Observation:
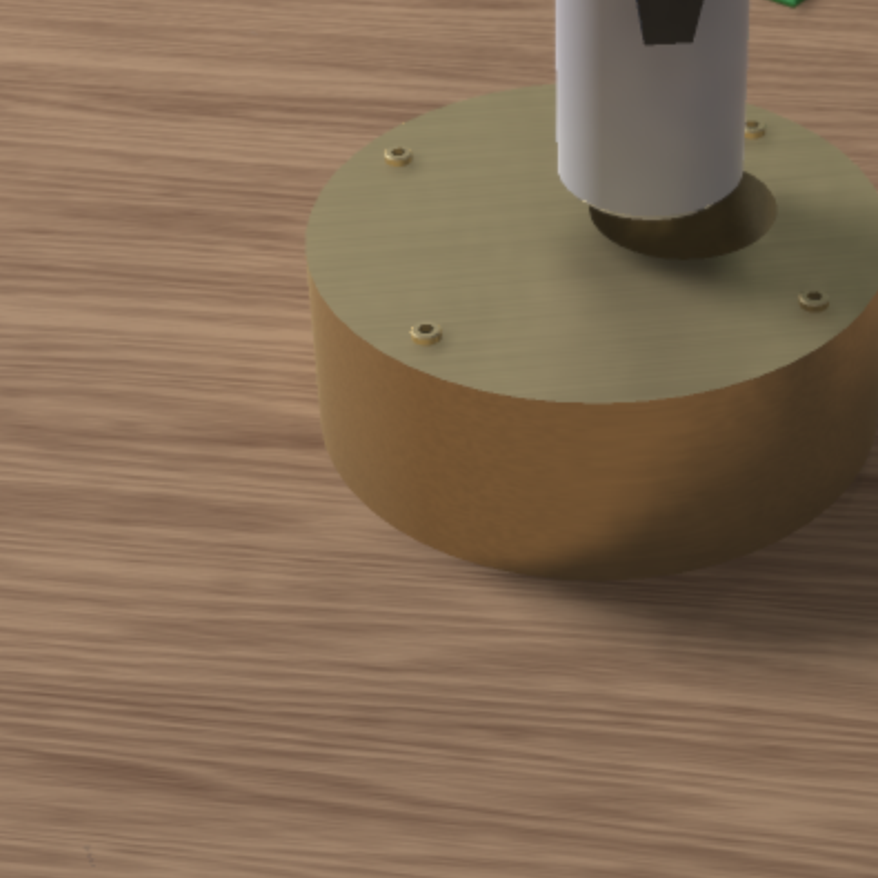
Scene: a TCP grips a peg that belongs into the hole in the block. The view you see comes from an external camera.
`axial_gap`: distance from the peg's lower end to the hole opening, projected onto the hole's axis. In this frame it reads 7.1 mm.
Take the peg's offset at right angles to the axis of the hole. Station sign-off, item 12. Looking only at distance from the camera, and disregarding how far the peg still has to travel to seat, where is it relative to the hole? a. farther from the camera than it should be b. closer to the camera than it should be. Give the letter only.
b
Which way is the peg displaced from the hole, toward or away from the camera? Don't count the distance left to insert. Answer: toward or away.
toward
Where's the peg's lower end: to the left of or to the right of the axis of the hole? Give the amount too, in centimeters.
left, 0.56 cm
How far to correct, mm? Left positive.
-5.6 mm
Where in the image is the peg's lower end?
(650, 175)
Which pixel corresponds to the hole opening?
(683, 207)
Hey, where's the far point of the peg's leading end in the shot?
(651, 133)
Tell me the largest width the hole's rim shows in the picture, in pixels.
188 px
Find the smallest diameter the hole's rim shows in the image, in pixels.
101 px
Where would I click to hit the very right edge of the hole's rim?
(777, 208)
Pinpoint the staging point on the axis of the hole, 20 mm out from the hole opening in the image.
(685, 105)
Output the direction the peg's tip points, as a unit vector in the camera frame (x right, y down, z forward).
[0.01, 0.77, 0.63]
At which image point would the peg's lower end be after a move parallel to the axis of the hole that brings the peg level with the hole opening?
(650, 211)
